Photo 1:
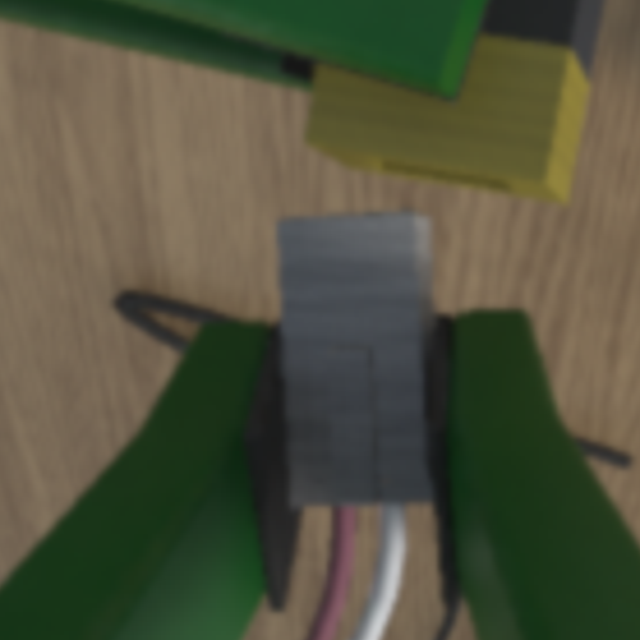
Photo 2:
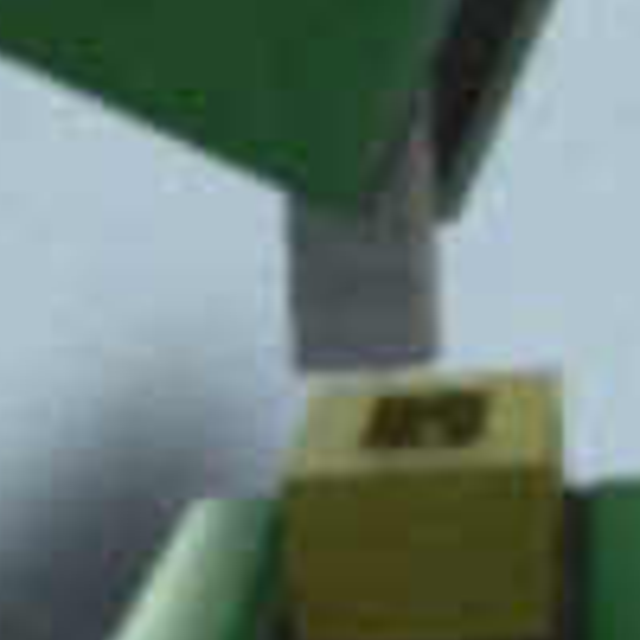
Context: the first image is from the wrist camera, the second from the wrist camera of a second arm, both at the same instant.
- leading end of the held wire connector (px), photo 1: (354, 217)
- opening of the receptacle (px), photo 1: (440, 175)
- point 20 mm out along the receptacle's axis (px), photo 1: (398, 413)
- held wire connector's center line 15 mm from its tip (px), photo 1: (363, 399)
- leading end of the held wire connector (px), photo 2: (369, 369)
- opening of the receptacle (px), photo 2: (426, 419)
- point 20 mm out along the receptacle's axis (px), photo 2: (395, 68)
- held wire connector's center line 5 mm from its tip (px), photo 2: (366, 278)
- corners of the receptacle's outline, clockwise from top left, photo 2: (376, 395), (492, 388), (481, 445), (355, 452)
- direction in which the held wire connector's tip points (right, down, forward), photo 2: [0.03, 0.98, 0.18]
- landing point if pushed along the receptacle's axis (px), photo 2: (377, 451)
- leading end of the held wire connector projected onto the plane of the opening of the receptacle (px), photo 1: (364, 159)
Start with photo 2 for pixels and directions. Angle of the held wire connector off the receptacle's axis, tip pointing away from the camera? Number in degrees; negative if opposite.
-13
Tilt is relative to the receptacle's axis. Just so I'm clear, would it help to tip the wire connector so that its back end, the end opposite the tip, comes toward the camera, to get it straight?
Yes
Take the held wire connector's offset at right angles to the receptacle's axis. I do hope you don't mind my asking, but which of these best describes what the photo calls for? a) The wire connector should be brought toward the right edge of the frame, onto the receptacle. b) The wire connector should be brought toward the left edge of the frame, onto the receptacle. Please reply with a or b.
a
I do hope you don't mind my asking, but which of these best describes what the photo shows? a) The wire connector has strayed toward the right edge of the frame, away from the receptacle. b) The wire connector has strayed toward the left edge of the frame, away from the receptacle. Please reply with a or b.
b
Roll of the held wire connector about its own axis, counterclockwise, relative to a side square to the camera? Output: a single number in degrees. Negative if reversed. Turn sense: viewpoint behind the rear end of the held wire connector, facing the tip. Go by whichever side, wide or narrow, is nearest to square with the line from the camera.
-8
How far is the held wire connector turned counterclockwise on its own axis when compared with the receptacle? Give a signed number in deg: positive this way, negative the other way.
-1
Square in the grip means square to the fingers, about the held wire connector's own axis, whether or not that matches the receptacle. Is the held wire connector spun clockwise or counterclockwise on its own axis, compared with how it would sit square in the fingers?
counterclockwise
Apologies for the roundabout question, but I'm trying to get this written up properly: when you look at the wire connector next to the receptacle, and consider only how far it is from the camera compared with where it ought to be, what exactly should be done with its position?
Move it farther from the camera
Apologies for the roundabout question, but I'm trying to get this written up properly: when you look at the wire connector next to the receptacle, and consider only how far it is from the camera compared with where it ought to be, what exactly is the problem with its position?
It's too close to the camera
